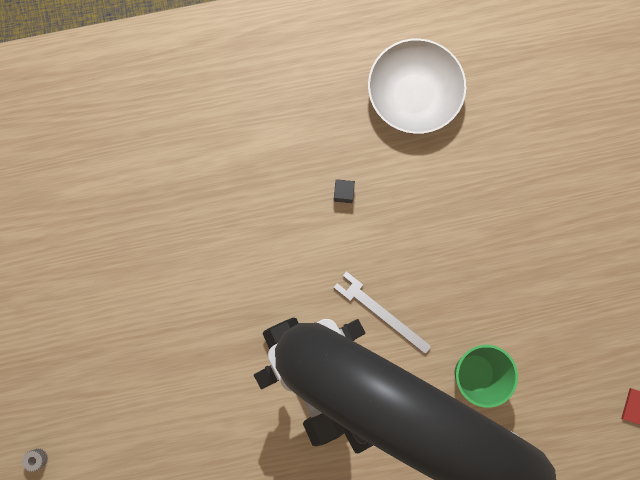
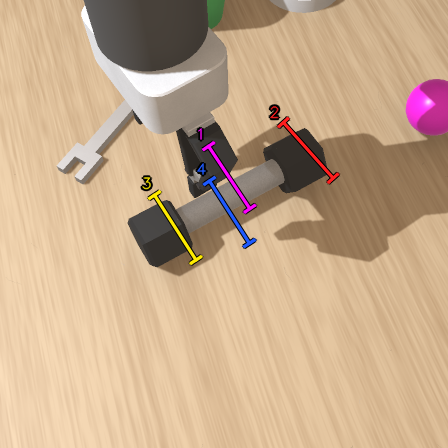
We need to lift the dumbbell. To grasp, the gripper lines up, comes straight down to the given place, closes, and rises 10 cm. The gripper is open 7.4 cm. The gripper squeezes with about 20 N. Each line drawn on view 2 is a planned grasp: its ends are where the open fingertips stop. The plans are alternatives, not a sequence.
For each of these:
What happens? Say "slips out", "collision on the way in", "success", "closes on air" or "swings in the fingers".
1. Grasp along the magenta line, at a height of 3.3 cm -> slips out
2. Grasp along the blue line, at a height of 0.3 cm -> success
